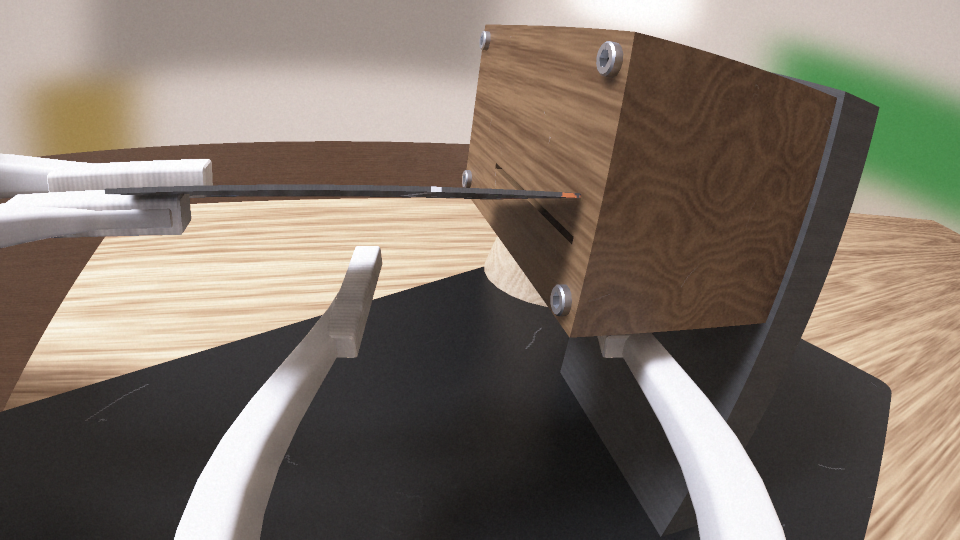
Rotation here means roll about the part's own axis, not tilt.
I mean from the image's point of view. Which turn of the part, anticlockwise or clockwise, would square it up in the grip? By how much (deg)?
clockwise, 20°
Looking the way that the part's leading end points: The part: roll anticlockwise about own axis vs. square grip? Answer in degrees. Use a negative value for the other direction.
20
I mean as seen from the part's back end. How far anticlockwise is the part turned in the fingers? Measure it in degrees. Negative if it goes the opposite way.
20
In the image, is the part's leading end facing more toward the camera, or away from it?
away
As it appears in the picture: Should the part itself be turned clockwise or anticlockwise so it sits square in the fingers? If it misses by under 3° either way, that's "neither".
clockwise
